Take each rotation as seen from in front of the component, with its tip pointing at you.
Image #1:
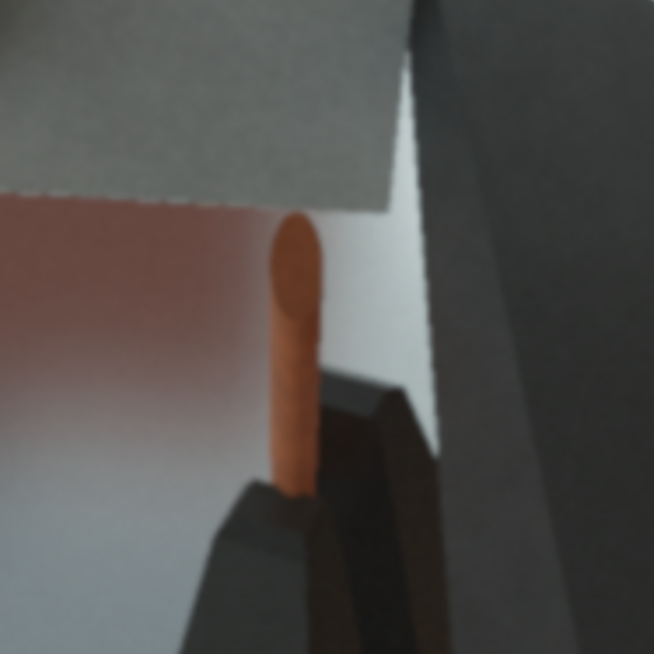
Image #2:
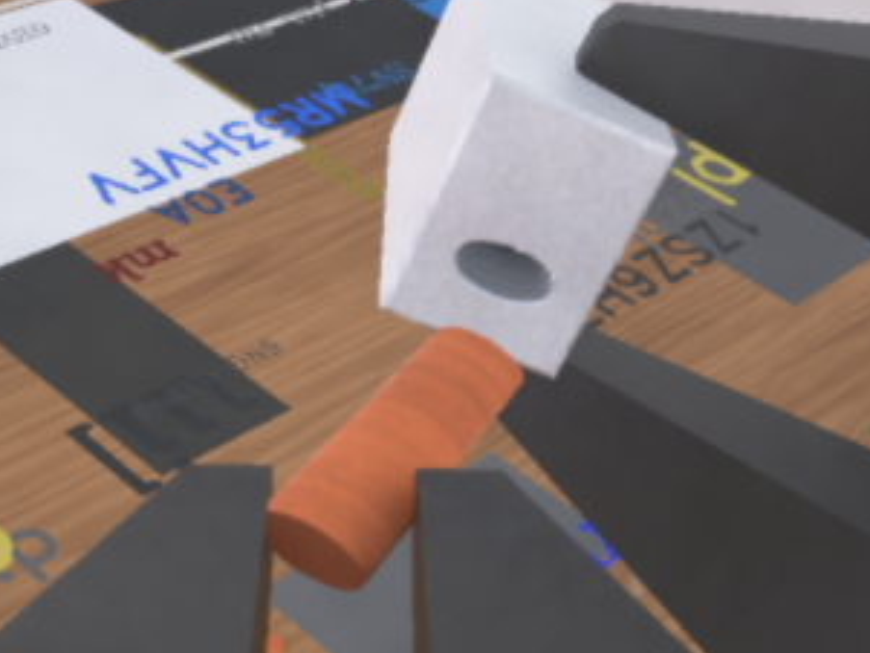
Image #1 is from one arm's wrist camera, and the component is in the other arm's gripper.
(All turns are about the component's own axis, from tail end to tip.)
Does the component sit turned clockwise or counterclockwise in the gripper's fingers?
Counterclockwise
